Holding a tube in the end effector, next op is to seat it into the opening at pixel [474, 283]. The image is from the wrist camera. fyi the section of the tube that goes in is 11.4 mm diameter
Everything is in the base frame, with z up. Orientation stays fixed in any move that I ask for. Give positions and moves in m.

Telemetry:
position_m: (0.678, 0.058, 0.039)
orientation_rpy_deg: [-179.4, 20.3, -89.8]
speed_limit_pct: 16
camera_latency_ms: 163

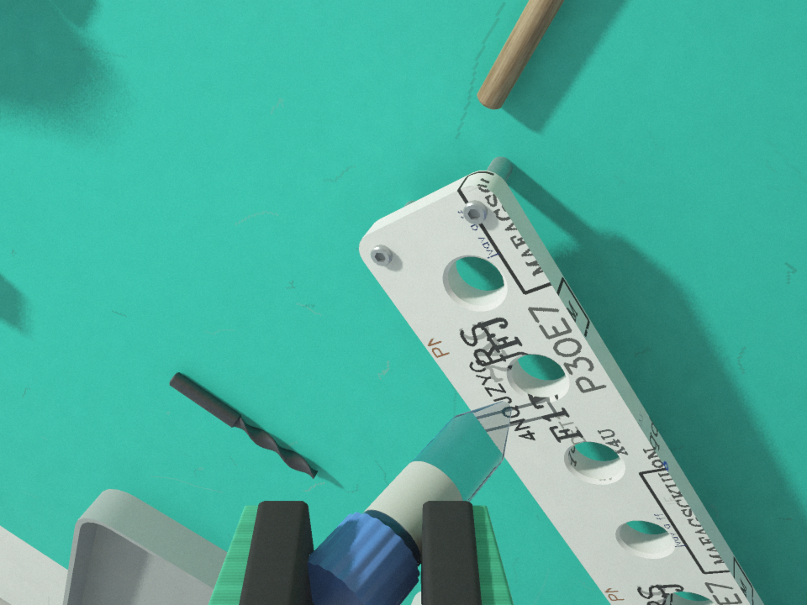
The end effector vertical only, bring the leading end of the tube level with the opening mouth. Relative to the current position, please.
(0.000, 0.000, -0.028)
